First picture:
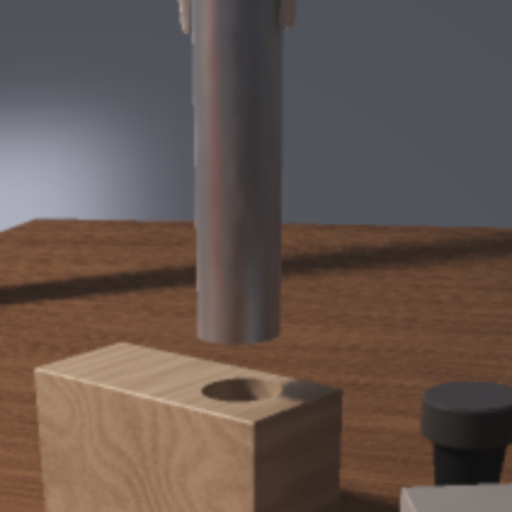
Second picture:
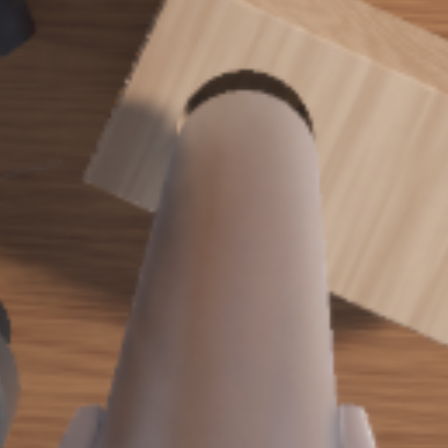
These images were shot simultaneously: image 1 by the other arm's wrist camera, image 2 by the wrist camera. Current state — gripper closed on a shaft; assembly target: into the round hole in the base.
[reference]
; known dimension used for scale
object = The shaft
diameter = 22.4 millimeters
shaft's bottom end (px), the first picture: (239, 334)
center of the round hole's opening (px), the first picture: (241, 389)
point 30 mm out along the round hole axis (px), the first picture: (241, 282)
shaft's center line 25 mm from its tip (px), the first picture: (238, 241)
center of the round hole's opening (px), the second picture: (245, 139)
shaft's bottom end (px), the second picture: (244, 164)
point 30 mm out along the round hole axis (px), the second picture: (239, 205)
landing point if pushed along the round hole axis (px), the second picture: (247, 131)
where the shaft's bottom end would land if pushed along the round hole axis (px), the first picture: (239, 390)
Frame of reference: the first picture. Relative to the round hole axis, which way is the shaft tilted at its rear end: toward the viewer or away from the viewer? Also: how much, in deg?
0.0°
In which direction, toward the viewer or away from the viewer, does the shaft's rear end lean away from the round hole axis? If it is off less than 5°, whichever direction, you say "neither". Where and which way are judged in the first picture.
neither
